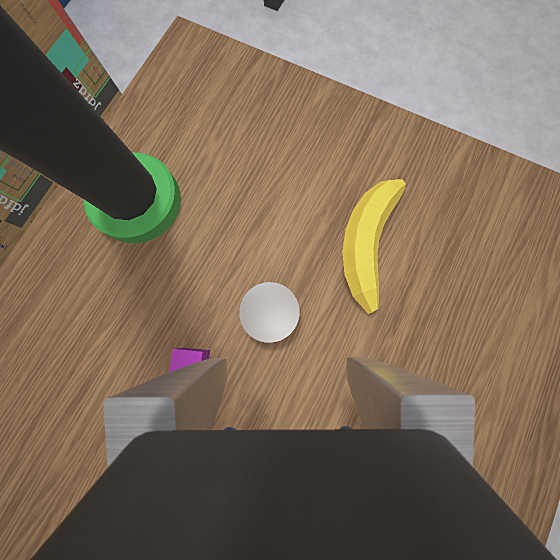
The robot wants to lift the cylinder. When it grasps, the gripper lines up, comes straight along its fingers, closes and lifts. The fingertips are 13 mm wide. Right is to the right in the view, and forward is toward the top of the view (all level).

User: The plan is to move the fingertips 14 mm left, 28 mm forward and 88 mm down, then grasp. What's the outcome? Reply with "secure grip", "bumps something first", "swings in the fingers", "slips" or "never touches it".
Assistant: secure grip

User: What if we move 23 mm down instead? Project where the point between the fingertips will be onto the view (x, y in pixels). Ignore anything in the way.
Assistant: [286, 364]

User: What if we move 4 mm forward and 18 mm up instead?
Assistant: [286, 364]
